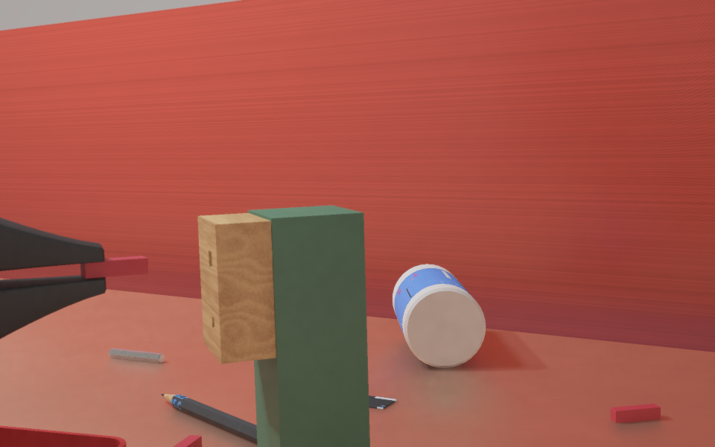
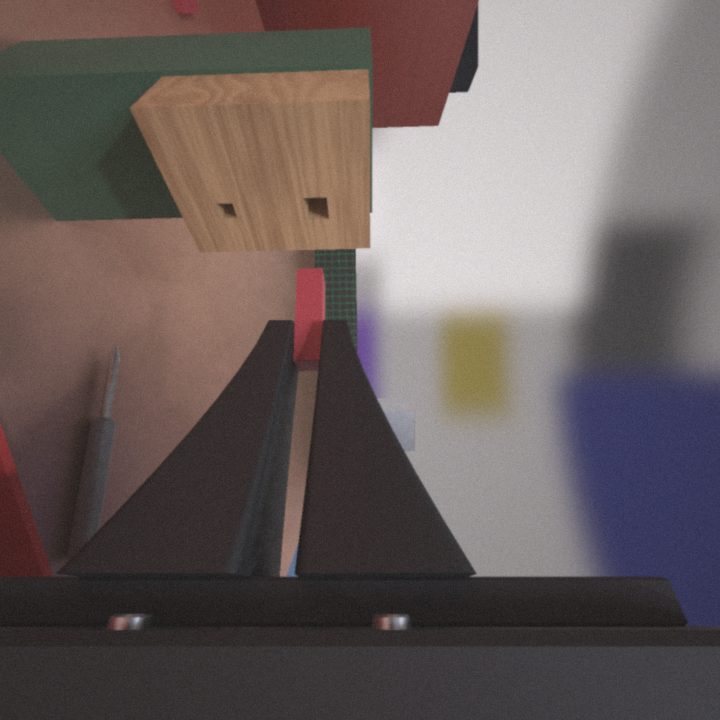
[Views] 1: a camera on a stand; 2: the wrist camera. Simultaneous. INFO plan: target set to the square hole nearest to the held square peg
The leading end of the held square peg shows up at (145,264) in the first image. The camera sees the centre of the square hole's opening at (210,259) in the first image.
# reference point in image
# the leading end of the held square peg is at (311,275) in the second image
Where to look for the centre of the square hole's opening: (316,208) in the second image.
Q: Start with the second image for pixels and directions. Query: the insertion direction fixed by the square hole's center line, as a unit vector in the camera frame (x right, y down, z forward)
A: [0.00, -0.81, 0.59]
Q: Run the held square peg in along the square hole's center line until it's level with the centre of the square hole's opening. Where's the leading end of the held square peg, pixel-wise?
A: (318,217)
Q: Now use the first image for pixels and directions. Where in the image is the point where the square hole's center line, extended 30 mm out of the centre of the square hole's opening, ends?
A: (143,264)
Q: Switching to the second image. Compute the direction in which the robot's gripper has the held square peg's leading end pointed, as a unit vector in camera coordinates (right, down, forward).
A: [-0.04, -0.92, 0.40]
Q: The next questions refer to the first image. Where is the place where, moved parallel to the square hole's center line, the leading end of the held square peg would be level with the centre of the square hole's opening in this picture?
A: (211,259)
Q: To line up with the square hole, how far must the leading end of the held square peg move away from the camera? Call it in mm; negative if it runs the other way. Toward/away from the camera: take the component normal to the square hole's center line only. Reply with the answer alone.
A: +3
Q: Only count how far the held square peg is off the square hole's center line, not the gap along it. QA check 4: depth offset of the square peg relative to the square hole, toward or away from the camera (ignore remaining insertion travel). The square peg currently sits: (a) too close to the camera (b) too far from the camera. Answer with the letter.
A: a
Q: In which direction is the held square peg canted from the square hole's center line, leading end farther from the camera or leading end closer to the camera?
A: Farther
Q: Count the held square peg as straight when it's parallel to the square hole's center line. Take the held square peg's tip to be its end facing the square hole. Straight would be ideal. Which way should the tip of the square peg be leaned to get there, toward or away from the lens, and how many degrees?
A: Toward the lens, 13°
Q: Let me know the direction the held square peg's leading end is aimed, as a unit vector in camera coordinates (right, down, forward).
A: [0.85, -0.05, 0.53]
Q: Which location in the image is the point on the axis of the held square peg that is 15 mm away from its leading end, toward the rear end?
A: (112,267)
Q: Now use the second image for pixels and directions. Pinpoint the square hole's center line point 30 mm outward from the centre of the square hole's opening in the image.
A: (308,268)
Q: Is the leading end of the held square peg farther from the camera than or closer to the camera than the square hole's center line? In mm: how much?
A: 3 mm farther
